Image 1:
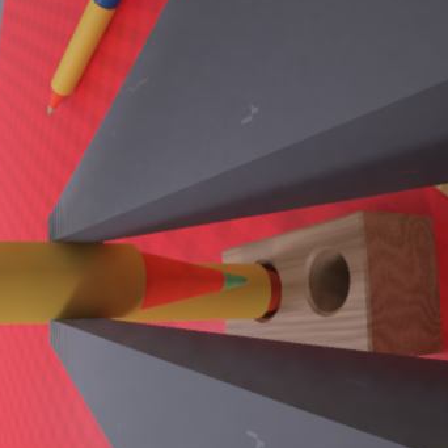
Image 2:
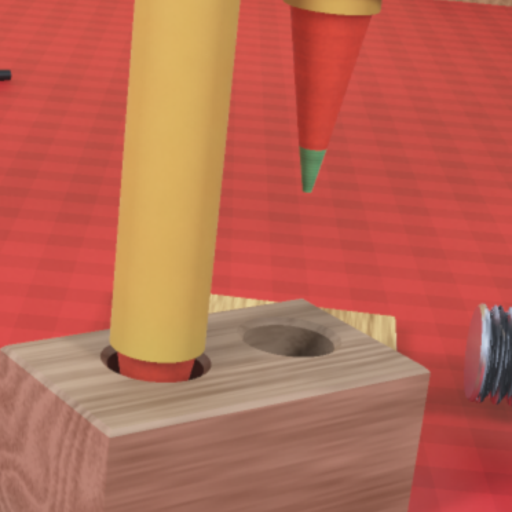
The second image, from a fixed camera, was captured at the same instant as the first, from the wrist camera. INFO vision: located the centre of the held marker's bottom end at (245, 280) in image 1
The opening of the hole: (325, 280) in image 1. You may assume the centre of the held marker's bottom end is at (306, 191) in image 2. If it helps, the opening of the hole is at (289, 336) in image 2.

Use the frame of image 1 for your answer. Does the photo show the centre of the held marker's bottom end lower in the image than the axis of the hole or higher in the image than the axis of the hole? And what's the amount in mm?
0.0 mm
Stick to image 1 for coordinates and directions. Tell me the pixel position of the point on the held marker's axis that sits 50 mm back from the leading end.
(35, 280)
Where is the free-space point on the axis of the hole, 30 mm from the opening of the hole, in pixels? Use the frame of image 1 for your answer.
(229, 280)
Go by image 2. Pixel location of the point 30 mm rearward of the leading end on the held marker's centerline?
(331, 4)
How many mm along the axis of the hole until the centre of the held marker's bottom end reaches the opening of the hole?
25.4 mm
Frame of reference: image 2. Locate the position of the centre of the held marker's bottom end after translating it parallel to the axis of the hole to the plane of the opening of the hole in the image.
(288, 336)
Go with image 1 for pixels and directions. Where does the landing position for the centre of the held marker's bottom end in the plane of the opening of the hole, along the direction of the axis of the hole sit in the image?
(325, 280)
